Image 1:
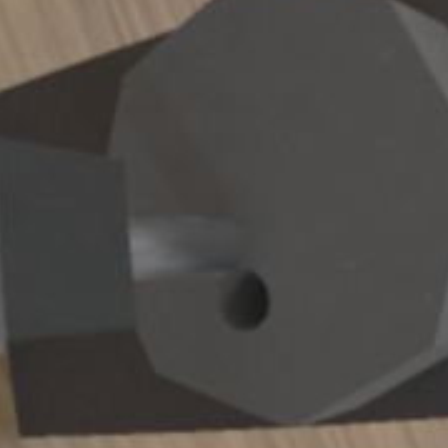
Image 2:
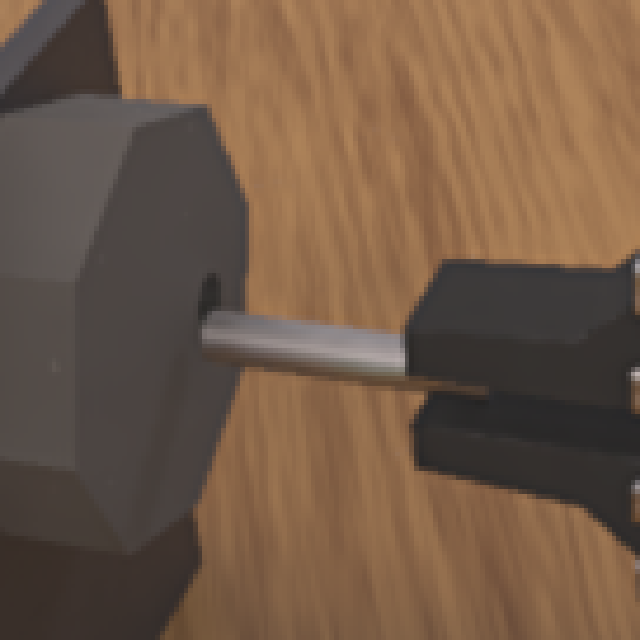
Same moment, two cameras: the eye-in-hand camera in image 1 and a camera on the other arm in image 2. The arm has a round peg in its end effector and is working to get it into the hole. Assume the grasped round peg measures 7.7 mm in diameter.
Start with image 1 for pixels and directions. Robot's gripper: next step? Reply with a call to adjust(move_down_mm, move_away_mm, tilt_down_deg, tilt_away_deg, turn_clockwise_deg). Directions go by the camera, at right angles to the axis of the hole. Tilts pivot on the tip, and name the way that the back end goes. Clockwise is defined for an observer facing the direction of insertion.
adjust(7.5, -0.8, 0, -1, 0)
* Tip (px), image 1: (221, 246)
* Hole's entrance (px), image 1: (243, 300)
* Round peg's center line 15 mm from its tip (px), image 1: (150, 248)
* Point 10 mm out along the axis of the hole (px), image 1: (200, 304)
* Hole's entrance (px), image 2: (209, 302)
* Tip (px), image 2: (211, 336)
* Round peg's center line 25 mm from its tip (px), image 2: (378, 359)
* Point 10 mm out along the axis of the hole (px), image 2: (273, 310)
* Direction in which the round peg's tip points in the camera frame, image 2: [-0.93, -0.14, 0.33]
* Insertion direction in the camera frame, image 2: [-0.93, -0.13, 0.34]
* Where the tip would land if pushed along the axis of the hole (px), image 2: (190, 333)
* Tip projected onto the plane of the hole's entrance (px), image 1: (235, 246)
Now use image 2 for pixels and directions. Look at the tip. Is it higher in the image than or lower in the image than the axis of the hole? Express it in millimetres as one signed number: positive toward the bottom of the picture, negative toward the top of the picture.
+4.8
